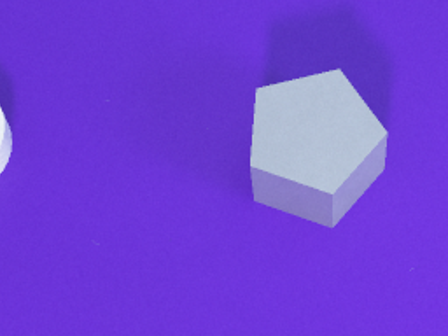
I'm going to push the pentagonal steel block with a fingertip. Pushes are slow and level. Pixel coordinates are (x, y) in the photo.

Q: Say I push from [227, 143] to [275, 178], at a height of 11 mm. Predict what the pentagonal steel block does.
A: It slides, and turns counterclockwise by about 25° (seen from above).
